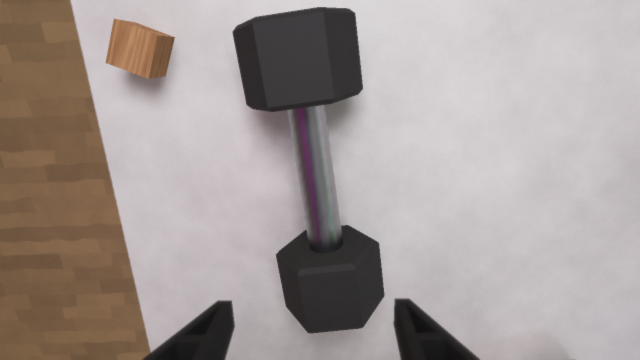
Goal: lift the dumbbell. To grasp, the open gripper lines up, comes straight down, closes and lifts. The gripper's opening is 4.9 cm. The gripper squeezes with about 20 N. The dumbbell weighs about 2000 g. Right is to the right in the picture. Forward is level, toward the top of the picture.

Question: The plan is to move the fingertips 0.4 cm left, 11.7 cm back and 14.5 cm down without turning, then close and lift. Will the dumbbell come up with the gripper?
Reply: No.

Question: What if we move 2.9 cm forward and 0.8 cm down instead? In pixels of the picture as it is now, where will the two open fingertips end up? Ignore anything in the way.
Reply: [233, 215] and [395, 212]

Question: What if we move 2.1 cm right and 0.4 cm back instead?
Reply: [302, 325] and [463, 323]

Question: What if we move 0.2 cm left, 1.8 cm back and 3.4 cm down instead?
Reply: [251, 297] and [372, 295]

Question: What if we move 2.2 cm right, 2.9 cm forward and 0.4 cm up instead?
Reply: [303, 235] and [485, 232]

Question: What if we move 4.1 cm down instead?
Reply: [256, 250] and [378, 248]

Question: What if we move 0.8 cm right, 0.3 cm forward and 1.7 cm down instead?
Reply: [267, 275] and [410, 273]

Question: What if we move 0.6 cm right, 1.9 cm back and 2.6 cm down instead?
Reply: [267, 312] and [394, 311]
